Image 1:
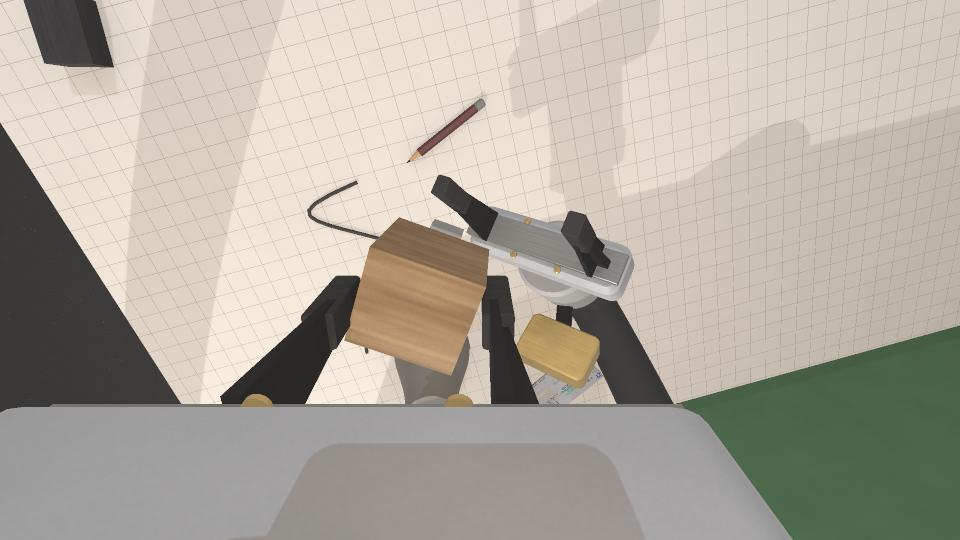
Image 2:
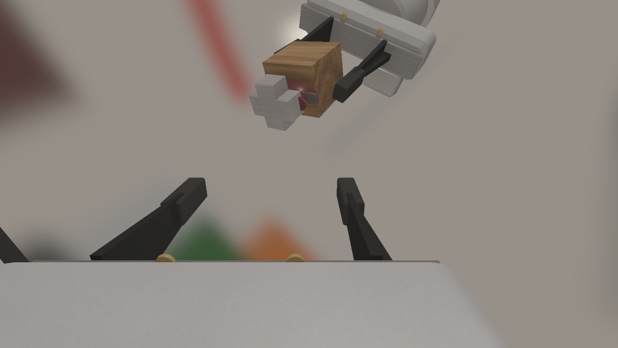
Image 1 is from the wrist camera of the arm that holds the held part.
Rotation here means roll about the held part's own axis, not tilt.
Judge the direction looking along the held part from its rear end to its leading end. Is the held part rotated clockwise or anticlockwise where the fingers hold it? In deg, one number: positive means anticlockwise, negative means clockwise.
-20
